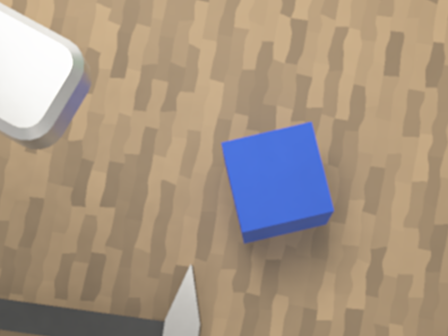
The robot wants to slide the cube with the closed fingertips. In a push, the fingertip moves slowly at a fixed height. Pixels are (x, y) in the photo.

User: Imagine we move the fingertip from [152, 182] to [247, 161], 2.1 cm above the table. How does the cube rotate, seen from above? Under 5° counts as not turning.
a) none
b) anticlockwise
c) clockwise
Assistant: c
